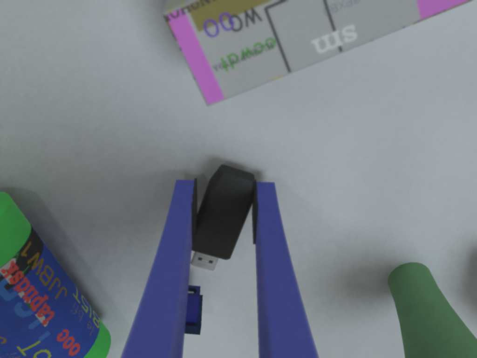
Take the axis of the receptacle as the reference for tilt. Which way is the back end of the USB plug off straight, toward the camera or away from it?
Away from the camera, by 7°.
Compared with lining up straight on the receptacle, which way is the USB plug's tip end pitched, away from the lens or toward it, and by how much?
Toward the lens, 7°
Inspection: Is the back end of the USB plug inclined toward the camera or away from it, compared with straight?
The back end is inclined 7° away from the camera.
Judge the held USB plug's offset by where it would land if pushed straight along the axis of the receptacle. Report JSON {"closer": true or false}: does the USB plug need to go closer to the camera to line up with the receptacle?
{"closer": false}
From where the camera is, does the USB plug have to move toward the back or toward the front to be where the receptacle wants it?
back
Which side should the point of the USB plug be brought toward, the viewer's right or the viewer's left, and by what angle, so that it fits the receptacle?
The viewer's right, 11°
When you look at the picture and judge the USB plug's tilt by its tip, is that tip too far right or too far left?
The tip is too far left.
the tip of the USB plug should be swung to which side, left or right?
right
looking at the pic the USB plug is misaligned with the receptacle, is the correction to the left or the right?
to the left
